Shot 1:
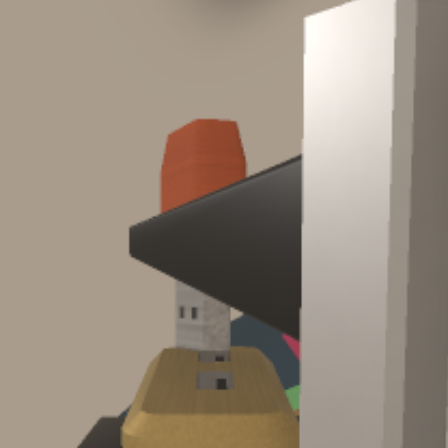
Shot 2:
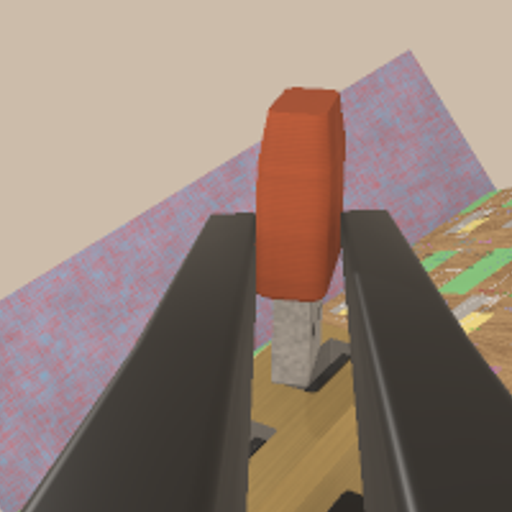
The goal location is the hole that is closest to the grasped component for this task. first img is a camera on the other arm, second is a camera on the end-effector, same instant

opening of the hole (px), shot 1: (214, 355)
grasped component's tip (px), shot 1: (201, 349)
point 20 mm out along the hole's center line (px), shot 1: (213, 227)
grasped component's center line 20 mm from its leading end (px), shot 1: (201, 218)
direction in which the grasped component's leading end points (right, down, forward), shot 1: [0.00, 1.00, 0.07]
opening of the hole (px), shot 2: (322, 364)
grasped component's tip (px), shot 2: (296, 362)
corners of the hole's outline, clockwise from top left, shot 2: (279, 383), (329, 337), (362, 346), (314, 394)
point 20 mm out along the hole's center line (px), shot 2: (320, 219)
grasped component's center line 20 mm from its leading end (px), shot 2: (302, 210)
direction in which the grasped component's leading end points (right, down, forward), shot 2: [-0.04, 0.96, 0.26]
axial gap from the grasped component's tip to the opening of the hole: 1.4 mm
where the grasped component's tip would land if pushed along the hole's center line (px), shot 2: (297, 372)
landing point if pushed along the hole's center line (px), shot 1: (202, 358)
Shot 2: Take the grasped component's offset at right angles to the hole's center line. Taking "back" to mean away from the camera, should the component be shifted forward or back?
back
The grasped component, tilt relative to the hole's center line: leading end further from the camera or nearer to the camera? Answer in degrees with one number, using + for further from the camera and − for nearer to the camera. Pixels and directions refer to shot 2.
-4
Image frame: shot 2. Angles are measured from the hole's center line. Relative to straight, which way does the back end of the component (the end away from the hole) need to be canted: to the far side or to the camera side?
Camera side
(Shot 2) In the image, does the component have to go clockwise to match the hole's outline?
Yes.
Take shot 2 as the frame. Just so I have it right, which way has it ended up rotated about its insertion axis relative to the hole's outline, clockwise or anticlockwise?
Anticlockwise
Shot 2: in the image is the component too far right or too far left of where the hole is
too far left
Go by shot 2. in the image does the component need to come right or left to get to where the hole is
right
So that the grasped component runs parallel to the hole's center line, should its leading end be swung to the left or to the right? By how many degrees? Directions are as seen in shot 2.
right, 3°
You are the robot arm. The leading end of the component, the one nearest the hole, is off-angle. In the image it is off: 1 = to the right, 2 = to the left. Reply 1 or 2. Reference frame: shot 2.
2
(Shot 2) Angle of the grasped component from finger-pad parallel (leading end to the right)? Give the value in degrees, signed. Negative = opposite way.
-3
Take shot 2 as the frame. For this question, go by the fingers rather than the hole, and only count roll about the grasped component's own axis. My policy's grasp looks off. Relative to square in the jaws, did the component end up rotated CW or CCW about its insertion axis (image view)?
CW
